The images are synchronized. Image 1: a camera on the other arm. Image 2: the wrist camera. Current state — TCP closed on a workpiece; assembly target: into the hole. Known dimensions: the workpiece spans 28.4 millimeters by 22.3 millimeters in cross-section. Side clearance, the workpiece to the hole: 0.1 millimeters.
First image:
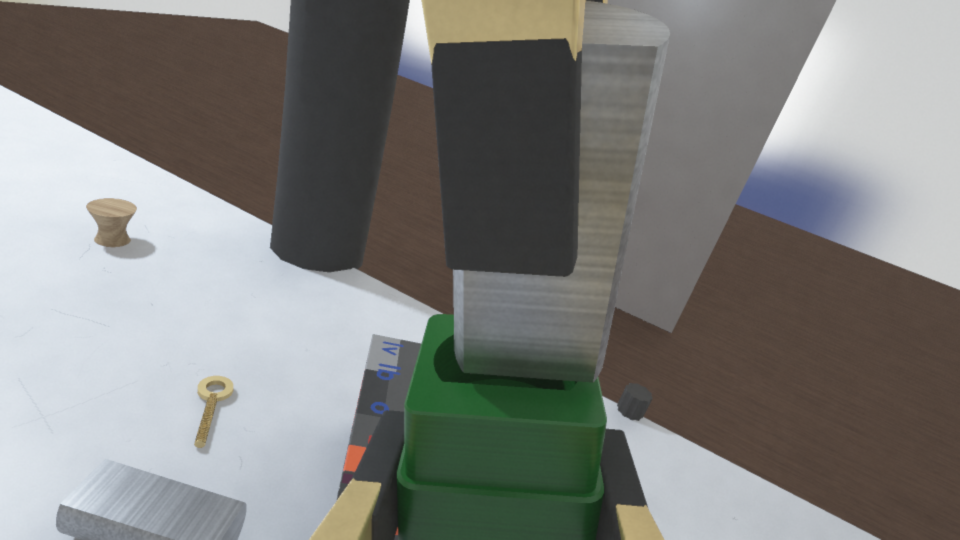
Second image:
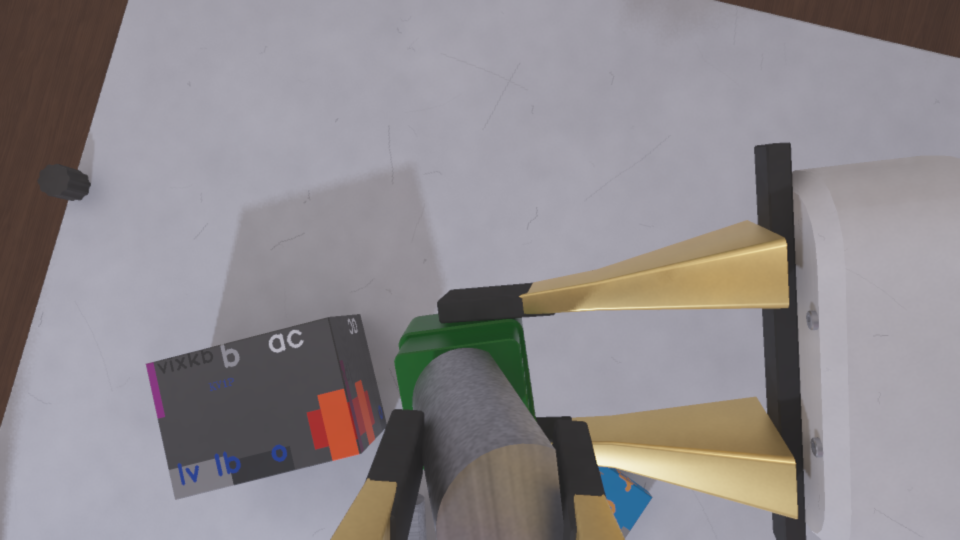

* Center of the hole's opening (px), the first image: (506, 361)
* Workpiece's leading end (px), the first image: (528, 345)
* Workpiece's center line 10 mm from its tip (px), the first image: (532, 306)
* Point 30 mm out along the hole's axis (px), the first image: (517, 216)
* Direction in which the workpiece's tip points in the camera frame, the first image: [-0.02, 0.80, 0.60]
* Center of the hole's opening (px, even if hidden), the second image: (464, 406)
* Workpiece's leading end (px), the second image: (465, 398)
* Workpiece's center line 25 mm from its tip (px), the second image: (482, 438)
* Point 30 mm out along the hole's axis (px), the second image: (456, 458)
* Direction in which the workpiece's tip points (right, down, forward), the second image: [-0.18, -0.15, 0.97]
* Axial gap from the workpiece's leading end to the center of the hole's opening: 4 mm
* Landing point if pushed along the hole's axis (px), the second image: (466, 392)
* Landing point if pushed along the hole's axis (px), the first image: (527, 365)
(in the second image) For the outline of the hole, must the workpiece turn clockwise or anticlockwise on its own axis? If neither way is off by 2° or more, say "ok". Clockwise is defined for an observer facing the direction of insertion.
ok
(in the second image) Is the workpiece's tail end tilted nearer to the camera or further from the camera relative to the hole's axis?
Nearer
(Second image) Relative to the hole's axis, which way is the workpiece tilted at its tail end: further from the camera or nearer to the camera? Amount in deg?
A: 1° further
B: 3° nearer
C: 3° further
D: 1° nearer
B
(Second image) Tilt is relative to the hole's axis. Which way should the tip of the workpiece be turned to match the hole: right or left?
Right
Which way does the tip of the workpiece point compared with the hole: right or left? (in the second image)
Left
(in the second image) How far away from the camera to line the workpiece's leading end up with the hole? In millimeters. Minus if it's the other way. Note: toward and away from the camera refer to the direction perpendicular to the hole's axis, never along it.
4
